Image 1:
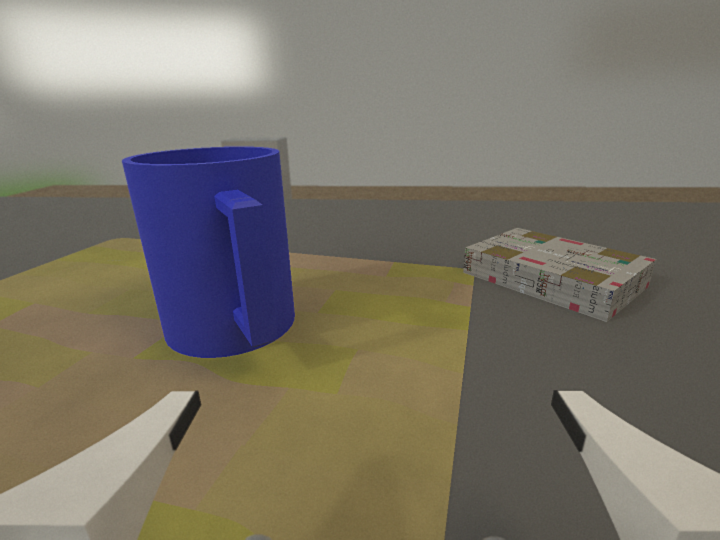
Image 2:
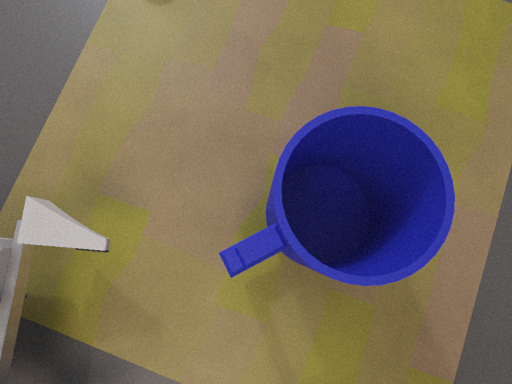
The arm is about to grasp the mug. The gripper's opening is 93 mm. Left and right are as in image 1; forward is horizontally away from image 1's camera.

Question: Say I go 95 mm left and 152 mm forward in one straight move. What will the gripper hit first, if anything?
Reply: The mug
